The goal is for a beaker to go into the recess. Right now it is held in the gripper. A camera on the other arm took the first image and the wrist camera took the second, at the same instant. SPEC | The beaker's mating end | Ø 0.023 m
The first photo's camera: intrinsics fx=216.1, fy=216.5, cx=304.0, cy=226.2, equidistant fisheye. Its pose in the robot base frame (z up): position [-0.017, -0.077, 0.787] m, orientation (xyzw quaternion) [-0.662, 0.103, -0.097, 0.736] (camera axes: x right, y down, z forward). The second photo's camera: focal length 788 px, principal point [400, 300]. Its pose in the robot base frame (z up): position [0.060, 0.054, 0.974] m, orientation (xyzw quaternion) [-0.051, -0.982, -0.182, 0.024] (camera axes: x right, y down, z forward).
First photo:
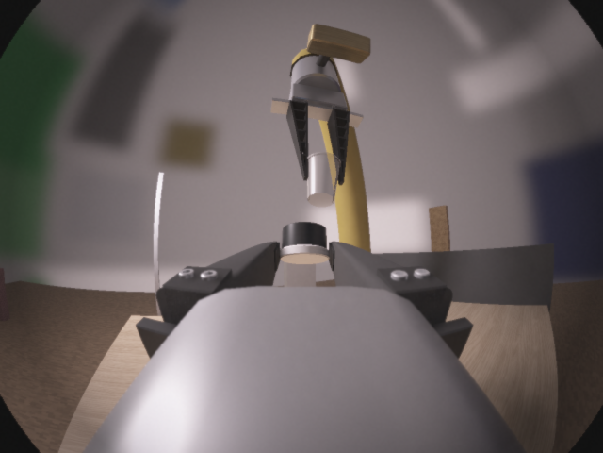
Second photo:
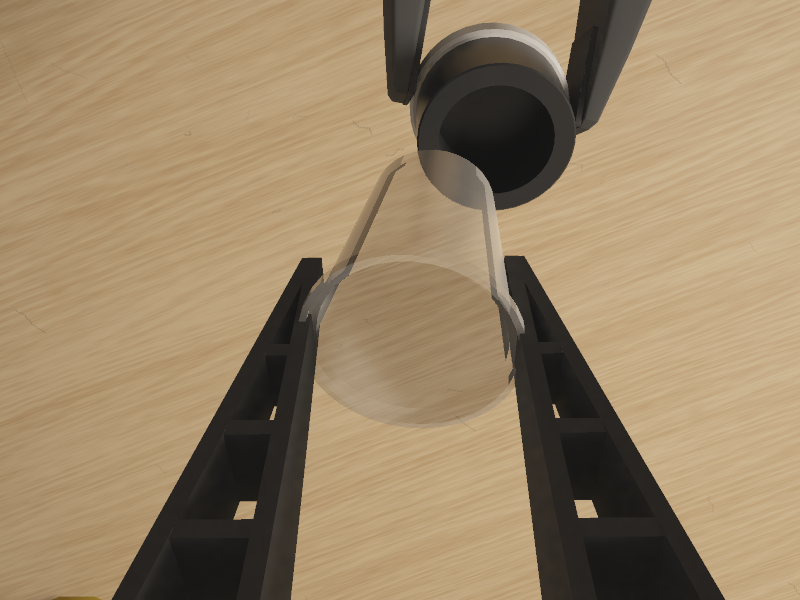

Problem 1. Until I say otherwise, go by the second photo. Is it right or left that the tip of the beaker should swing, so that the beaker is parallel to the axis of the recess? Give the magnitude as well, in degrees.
7° left
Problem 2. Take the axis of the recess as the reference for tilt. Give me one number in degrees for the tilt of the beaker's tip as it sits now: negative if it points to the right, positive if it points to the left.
-7°
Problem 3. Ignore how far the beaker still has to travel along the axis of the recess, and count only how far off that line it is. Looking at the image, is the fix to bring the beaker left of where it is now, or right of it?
The fix is to bring it right.
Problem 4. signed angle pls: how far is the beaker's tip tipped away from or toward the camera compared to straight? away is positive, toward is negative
-2°
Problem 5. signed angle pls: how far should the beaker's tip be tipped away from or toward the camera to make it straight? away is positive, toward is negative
+2°
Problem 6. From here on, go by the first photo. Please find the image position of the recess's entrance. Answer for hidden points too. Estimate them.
[304, 229]
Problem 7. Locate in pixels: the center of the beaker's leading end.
[321, 200]
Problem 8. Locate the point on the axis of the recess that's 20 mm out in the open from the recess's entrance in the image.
[304, 207]
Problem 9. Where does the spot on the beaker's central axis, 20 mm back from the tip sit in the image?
[322, 181]
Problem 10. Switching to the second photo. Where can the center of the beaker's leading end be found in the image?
[433, 204]
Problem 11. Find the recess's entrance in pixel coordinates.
[496, 141]
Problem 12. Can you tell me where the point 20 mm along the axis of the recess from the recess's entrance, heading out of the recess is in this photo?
[505, 184]
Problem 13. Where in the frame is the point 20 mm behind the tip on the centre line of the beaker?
[423, 265]
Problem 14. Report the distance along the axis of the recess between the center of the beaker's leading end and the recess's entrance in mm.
28 mm
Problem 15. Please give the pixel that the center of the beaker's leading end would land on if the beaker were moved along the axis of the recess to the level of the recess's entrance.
[429, 142]
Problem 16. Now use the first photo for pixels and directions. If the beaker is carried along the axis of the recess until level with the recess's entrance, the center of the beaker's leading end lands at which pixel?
[322, 231]
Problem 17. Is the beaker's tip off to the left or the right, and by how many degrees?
The left, 5°
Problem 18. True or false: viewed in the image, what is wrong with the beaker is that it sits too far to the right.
True
